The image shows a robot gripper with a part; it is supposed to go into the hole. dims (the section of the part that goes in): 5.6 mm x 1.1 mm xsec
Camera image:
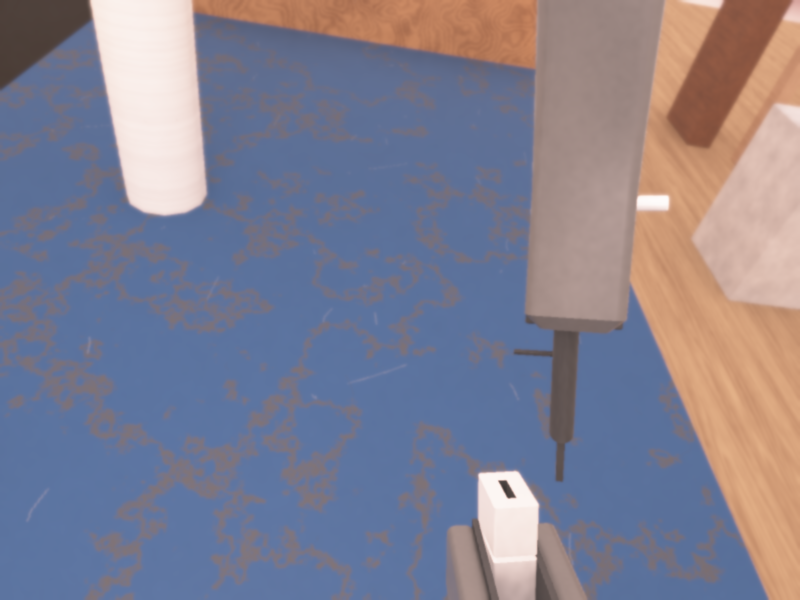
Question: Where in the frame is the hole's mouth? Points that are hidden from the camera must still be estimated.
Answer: [506, 488]
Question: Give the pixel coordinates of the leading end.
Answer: [559, 473]
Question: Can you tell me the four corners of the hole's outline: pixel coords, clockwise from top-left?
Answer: [497, 480], [506, 479], [517, 498], [507, 498]
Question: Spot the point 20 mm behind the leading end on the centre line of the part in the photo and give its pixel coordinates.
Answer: [565, 350]
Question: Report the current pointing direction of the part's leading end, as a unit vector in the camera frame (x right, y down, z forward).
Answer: [0.02, 0.97, 0.23]
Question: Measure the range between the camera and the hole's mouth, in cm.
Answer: 9.5 cm
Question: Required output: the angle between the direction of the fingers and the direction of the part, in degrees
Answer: 3.3°
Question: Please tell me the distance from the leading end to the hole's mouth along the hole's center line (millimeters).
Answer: 2.2 mm
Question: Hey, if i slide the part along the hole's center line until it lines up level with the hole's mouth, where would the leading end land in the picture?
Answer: [558, 486]
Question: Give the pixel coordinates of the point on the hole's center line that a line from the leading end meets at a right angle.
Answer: [507, 475]
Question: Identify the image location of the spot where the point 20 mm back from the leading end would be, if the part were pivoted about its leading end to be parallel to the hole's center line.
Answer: [563, 348]
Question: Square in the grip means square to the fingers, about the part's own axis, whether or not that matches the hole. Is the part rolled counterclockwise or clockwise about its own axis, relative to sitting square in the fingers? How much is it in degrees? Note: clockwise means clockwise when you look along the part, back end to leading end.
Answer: 0.0°
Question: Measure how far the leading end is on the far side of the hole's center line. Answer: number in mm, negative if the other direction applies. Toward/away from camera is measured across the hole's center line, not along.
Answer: +2.5
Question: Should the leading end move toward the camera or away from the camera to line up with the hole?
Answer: Toward
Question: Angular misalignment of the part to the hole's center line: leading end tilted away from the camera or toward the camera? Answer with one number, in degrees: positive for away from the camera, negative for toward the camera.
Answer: +2.3
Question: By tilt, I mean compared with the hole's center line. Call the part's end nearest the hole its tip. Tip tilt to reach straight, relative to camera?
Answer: 2.3° toward the camera.
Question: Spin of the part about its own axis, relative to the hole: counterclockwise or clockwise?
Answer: Clockwise
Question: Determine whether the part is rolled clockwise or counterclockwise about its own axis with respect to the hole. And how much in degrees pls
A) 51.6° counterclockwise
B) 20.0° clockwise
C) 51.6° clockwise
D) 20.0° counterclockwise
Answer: B
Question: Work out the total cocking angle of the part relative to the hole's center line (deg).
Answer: 2.4°
